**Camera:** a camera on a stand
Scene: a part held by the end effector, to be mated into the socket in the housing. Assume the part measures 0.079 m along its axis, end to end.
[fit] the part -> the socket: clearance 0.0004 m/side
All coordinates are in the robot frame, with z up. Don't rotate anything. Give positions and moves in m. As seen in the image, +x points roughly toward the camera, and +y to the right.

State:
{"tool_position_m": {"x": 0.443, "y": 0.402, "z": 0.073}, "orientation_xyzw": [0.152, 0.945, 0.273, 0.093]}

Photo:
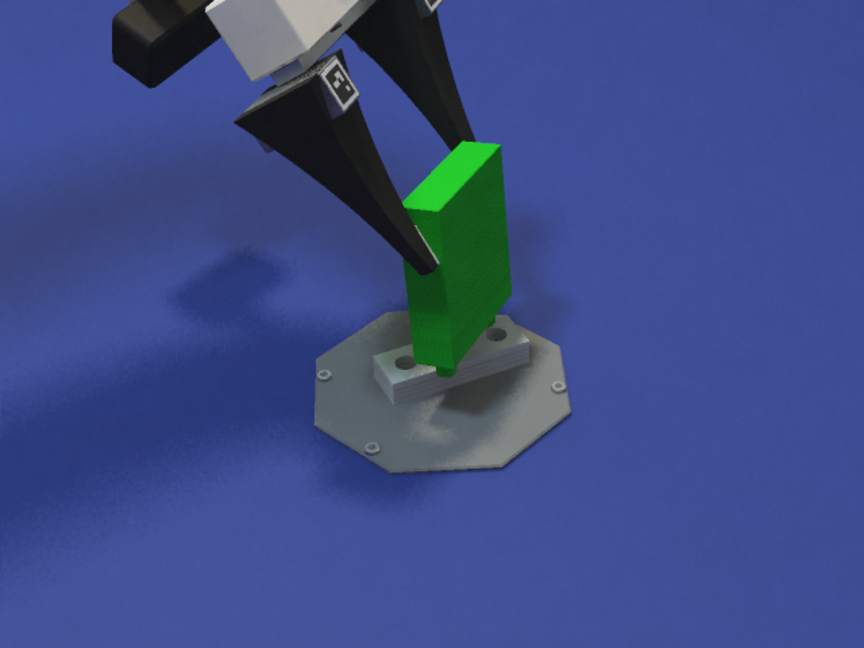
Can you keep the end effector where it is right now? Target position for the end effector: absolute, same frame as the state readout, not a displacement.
{"x": 0.443, "y": 0.402, "z": 0.073}
